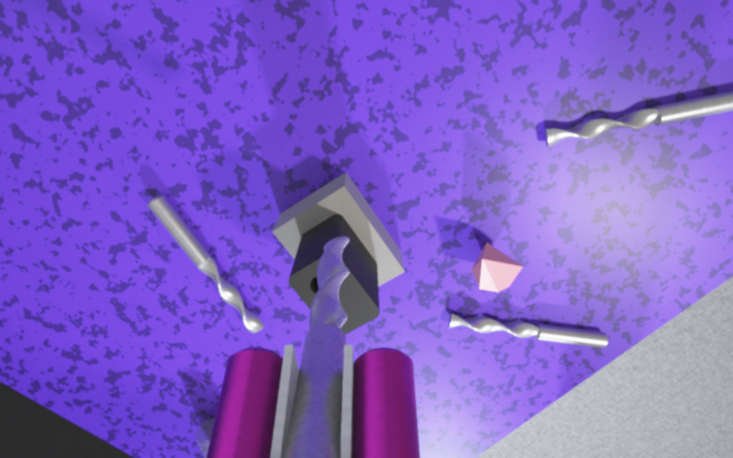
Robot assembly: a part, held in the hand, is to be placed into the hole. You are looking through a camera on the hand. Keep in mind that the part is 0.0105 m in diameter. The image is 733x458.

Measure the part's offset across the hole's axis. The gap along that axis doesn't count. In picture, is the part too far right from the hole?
Yes

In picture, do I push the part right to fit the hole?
No

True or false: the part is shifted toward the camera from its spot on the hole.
True

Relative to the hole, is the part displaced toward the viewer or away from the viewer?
Toward the viewer

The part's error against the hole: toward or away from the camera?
Toward
